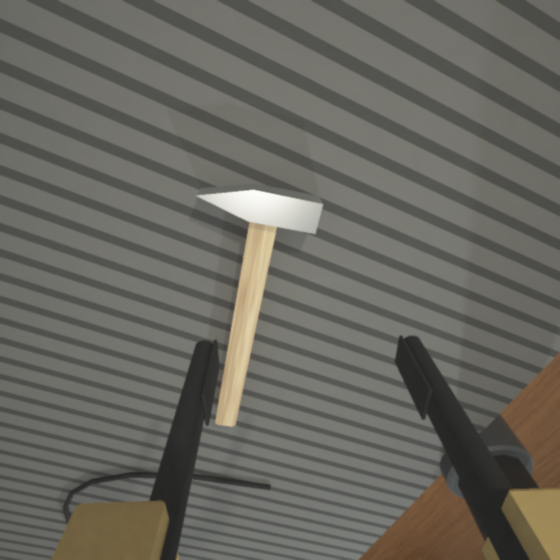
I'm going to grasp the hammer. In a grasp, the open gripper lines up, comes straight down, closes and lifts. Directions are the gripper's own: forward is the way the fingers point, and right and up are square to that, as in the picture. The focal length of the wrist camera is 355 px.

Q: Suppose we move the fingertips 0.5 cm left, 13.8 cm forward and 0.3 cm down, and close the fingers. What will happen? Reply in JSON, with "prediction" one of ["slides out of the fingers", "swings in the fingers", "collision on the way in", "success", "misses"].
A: {"prediction": "success"}
